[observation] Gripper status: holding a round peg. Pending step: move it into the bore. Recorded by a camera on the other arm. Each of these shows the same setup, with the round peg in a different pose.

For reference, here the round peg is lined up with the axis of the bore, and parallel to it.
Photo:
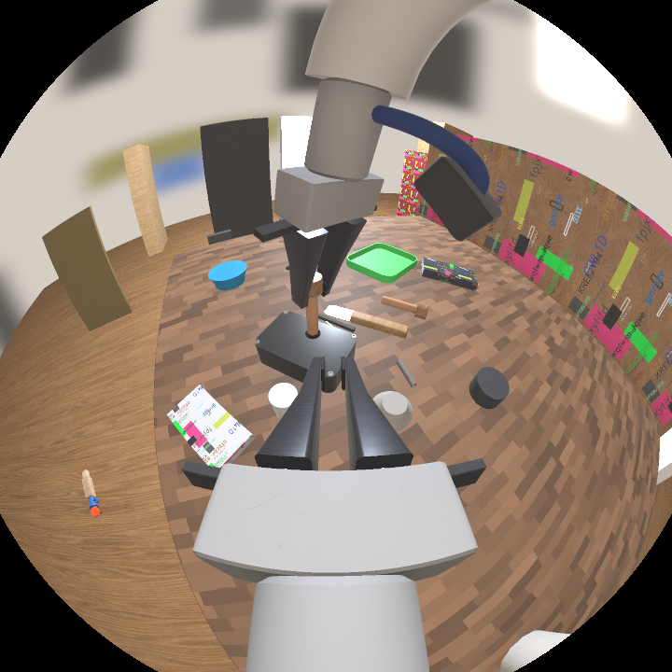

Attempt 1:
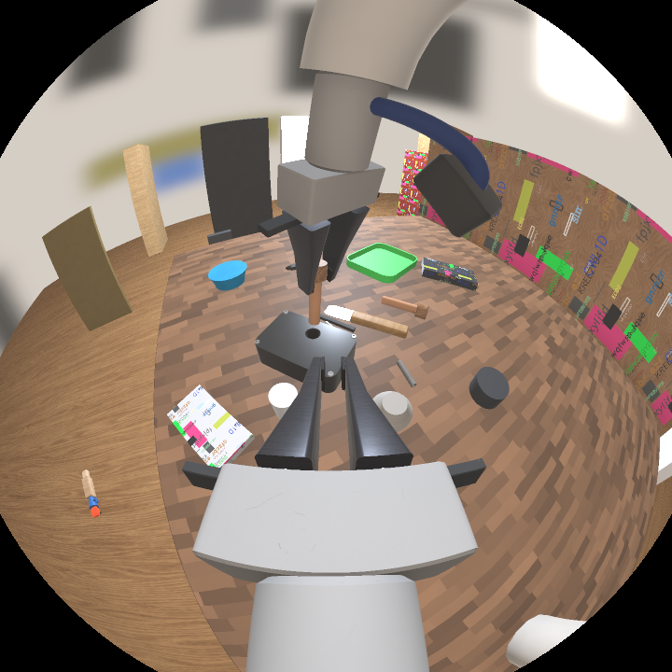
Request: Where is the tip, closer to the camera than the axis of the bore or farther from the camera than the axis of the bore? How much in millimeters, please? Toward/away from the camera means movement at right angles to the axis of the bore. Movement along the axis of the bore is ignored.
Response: farther, 8 mm
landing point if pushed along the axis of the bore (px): (314, 329)
